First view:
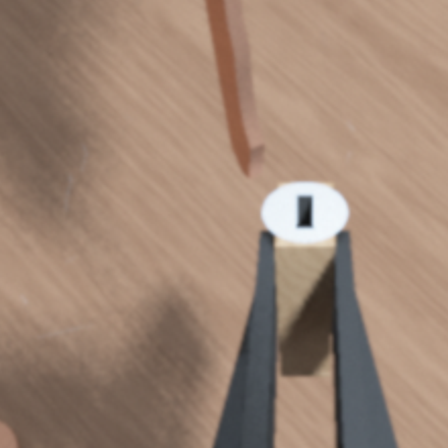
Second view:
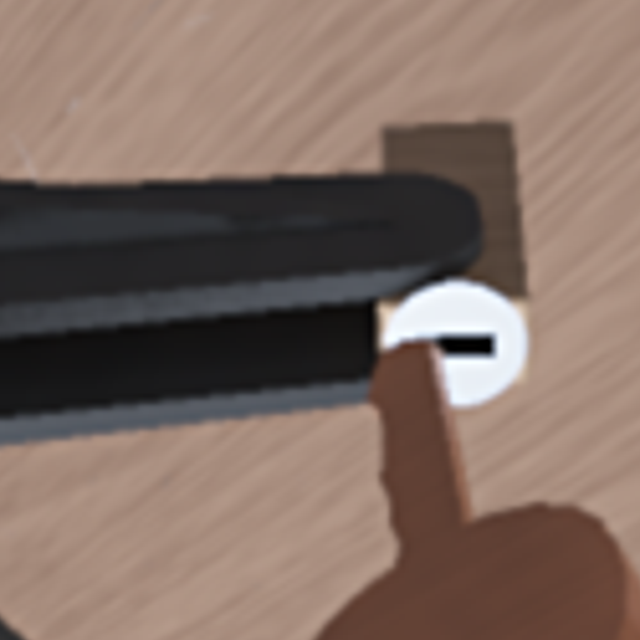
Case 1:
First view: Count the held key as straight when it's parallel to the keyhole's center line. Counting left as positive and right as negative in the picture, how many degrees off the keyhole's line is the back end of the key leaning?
5°

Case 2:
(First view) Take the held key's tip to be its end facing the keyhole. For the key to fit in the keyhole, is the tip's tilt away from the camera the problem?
No

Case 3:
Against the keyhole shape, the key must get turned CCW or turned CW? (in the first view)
CW

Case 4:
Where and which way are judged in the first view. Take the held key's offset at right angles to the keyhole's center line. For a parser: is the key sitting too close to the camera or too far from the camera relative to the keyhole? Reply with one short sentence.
It is too close to the camera.

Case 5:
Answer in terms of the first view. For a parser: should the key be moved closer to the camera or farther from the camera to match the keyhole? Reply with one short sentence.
It should be moved farther from the camera.

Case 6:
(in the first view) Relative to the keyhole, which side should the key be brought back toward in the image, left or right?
Right

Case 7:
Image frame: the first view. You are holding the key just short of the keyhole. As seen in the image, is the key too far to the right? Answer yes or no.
No
